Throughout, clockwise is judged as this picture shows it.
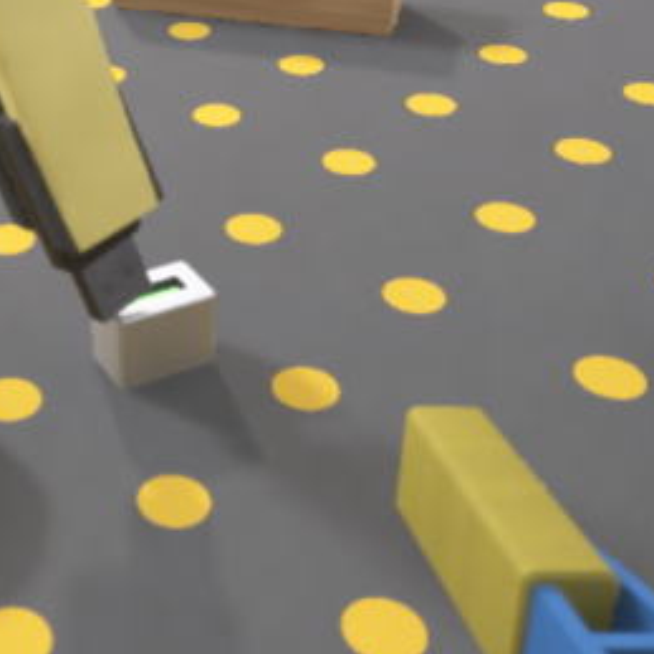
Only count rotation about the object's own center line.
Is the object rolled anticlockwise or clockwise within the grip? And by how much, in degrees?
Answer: 7 degrees anticlockwise

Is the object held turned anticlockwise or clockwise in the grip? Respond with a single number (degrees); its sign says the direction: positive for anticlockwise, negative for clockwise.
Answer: 7
